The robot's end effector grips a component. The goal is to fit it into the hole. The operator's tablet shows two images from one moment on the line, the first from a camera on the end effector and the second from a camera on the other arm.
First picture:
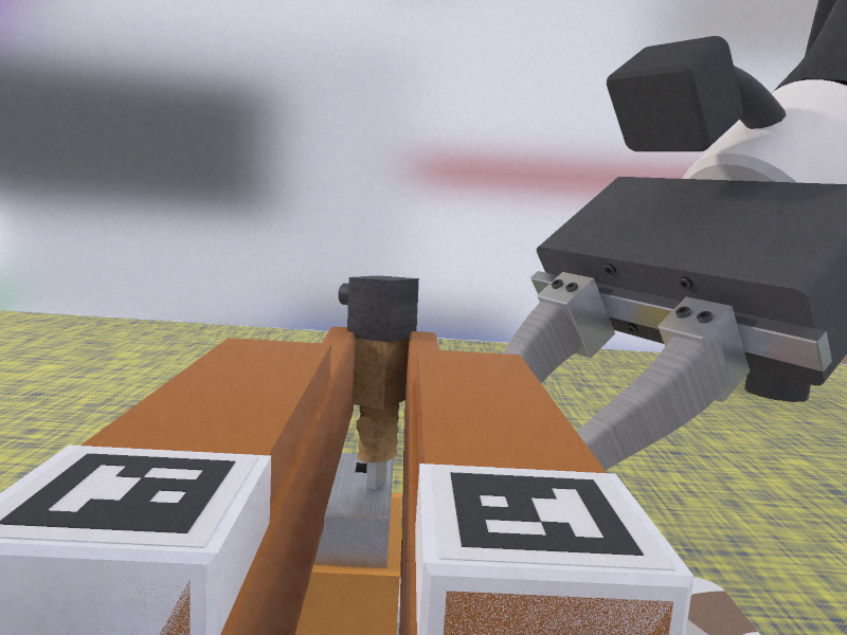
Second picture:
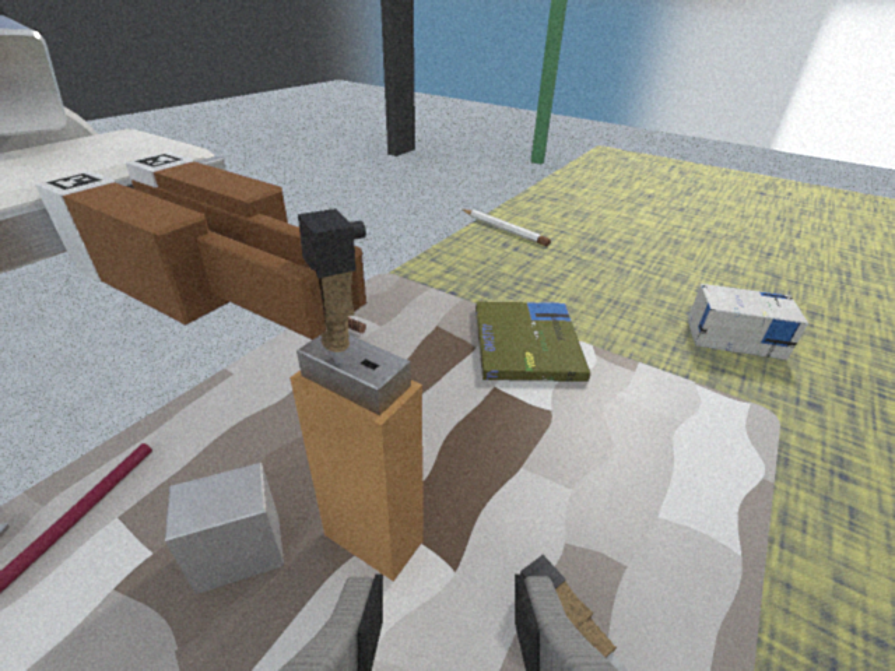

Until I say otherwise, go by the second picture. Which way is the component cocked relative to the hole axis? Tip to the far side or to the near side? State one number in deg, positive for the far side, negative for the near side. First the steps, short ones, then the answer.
If it were straight, the component would be seen about 52° from end-on
It's seen about 50° from end-on
Its upper end leans 52 - 50 = 2° to the near side, so its tip points to the far side
Answer: 2
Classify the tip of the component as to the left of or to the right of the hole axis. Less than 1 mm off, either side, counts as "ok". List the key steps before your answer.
Tip at (336, 358), hole at (369, 364)
Gap along the axis ≈ 0.3 mm
Pushed straight in, it lands at (336, 359)
Its miss has a component of 32.0 px left
Scale that way ≈ 3.18 px/mm
Offset = 32.0 / 3.18 = 10.1 mm
Answer: Left
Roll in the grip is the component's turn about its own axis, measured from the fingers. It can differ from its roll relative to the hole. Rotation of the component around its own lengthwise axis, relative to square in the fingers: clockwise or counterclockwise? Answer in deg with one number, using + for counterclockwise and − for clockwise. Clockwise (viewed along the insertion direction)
-26
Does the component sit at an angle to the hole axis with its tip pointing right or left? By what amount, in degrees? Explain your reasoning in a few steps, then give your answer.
Tip at (336, 358)
30 mm back along its center line: (330, 277)
If it were straight, that would be at (325, 276)
The difference has a component of 4.7 px right
At about 3.61 px/mm, that's 4.7 / 3.61 = 1.3 mm
Its upper end leans asin(1.3 / 30) = 2° that way, so its tip points left
Answer: 2° left
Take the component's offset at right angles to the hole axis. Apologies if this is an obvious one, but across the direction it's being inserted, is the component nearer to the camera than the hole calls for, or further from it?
further
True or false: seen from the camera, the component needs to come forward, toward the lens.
True
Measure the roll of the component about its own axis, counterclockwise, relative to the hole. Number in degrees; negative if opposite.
-26
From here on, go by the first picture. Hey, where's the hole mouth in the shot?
(362, 467)
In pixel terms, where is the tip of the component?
(376, 484)
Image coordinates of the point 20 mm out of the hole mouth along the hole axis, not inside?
(366, 388)
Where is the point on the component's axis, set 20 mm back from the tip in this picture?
(379, 399)
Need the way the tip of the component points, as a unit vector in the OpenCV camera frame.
[-0.05, 0.99, 0.12]
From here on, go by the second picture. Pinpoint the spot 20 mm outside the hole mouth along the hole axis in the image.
(365, 312)
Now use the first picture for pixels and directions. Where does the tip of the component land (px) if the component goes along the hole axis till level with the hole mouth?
(376, 486)
